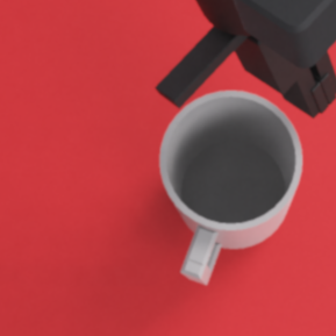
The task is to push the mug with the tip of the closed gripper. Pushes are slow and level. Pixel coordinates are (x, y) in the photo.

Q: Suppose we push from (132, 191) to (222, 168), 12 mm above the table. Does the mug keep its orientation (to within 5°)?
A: No.
